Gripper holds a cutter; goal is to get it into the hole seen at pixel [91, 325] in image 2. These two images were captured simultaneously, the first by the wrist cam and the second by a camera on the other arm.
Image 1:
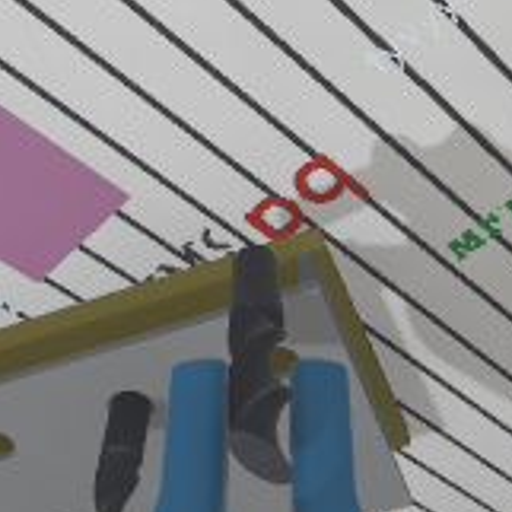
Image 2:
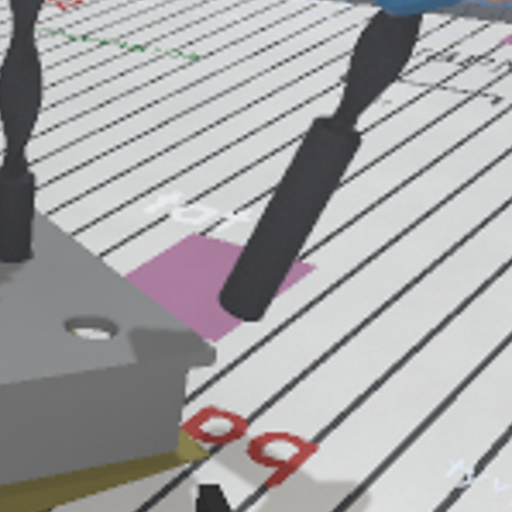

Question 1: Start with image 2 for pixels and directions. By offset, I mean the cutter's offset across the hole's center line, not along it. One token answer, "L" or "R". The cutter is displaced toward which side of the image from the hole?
R
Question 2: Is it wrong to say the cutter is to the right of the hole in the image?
No
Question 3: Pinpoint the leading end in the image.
(237, 311)
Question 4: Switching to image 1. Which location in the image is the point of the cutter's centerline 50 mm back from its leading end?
(257, 363)
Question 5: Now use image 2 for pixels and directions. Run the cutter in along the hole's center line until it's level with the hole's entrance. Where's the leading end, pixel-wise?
(236, 318)
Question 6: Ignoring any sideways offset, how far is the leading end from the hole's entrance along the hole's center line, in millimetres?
1.2 mm
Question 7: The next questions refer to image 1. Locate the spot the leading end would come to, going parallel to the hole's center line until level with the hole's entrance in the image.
(254, 261)
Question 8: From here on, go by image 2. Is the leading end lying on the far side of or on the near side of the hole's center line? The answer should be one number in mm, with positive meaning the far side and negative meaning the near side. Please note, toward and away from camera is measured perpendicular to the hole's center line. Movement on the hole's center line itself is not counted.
+10.0
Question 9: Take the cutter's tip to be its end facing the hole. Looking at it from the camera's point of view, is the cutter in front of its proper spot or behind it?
behind
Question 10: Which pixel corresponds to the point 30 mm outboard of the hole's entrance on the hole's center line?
(109, 146)
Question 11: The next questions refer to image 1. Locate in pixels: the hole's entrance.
(277, 365)
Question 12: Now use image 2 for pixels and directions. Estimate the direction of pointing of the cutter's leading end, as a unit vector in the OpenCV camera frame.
[-0.38, 0.82, 0.43]
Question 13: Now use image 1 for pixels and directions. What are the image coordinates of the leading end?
(254, 264)
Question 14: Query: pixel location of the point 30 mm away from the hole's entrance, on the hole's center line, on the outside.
(278, 479)
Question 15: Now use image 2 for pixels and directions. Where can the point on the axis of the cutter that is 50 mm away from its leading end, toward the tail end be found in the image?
(393, 30)
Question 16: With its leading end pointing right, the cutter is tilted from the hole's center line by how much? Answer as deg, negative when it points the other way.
-19
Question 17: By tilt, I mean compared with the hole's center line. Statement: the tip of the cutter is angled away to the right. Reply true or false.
false
